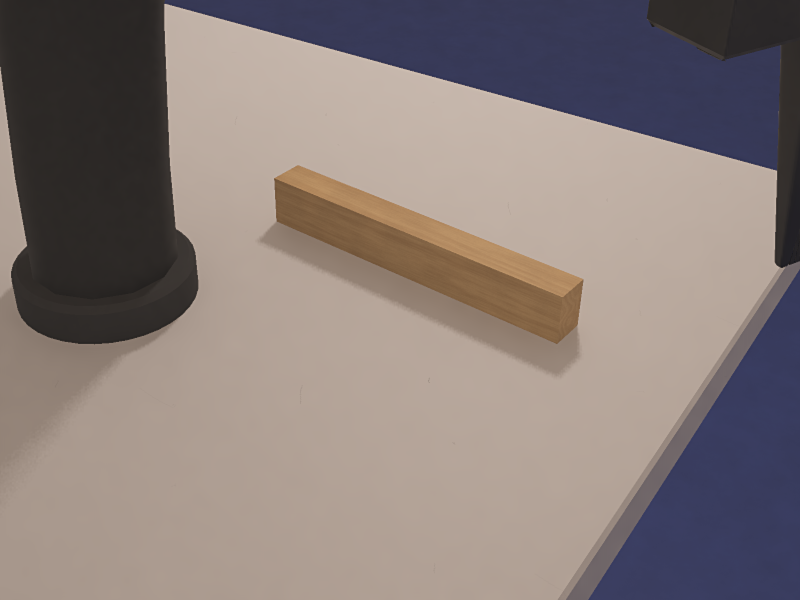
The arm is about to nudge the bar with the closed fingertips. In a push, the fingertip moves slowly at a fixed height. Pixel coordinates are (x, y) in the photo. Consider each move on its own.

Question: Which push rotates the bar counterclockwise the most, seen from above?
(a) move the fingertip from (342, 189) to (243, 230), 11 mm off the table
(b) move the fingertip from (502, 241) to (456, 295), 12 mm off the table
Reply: (a)

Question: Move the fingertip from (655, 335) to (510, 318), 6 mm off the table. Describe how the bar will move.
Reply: It slides, and turns clockwise by about 10° (seen from above).

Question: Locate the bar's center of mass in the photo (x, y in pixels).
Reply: (418, 248)

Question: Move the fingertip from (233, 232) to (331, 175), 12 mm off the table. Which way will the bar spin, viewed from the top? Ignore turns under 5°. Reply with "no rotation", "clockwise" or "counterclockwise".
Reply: clockwise

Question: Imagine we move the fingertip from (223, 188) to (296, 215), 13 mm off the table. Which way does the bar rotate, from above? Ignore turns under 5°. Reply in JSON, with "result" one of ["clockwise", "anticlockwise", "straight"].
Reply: {"result": "straight"}

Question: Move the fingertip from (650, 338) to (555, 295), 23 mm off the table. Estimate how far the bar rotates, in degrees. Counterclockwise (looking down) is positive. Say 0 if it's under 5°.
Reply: 0

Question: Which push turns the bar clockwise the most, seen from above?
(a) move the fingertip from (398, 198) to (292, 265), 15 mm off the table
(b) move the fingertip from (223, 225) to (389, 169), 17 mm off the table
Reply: (b)

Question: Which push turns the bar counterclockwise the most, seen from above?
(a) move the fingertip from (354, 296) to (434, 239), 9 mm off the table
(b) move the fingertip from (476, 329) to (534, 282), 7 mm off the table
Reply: (b)
